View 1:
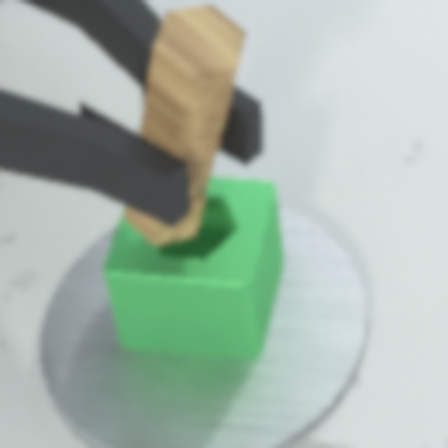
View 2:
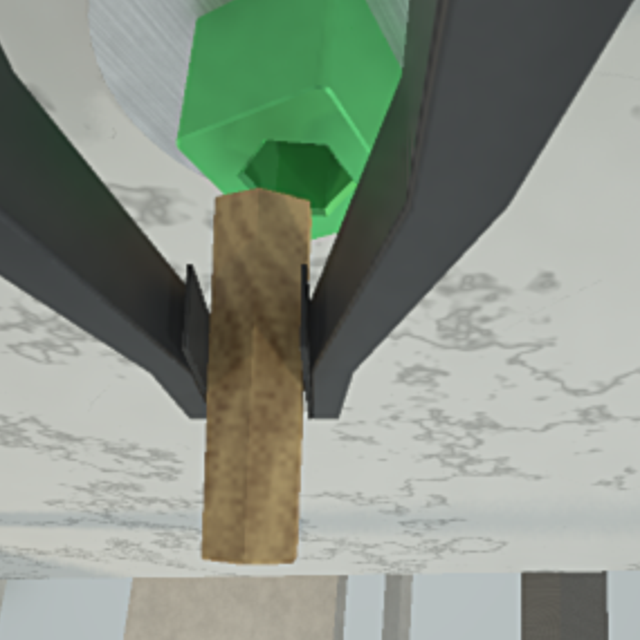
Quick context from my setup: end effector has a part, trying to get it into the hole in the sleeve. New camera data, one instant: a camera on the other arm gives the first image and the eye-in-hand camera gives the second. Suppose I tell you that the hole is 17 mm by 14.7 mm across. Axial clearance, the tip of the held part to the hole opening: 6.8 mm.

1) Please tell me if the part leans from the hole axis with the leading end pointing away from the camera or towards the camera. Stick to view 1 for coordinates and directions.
away
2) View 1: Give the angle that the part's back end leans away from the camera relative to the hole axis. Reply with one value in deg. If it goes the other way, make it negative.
-12
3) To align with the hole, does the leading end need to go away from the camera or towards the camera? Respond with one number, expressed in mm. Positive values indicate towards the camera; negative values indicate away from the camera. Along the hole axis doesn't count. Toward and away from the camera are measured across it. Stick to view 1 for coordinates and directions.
-1.0
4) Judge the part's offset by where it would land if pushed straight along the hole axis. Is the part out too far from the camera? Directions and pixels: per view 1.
No
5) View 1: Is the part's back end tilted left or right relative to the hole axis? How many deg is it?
12 deg right
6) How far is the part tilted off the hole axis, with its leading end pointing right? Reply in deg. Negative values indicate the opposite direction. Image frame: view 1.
-12
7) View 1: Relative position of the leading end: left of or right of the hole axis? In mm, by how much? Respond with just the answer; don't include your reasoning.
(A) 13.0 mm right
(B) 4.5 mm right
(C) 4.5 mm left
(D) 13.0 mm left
C
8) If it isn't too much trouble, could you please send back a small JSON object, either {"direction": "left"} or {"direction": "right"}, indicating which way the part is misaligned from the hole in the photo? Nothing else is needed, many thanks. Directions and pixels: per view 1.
{"direction": "left"}
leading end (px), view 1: (164, 210)
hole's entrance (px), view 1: (191, 225)
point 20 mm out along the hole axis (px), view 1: (179, 153)
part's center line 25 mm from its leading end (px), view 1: (180, 135)
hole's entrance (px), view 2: (297, 180)
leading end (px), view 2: (265, 207)
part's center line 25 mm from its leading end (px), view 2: (258, 374)
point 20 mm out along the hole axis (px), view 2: (285, 295)
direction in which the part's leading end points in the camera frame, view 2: [0.04, -1.00, -0.03]
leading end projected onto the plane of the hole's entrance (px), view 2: (269, 169)
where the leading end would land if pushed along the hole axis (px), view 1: (168, 233)
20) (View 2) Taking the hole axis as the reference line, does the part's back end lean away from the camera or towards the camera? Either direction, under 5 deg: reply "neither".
away
